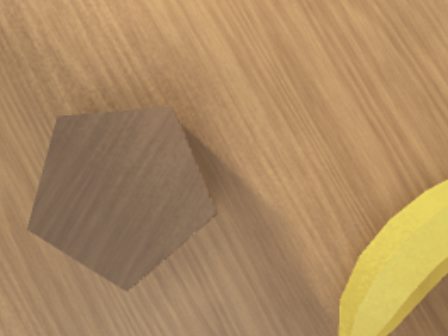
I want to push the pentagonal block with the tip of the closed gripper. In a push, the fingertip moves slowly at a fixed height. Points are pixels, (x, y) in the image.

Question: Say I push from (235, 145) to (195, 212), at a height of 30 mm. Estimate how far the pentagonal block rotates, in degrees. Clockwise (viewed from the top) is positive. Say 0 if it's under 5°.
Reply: 17
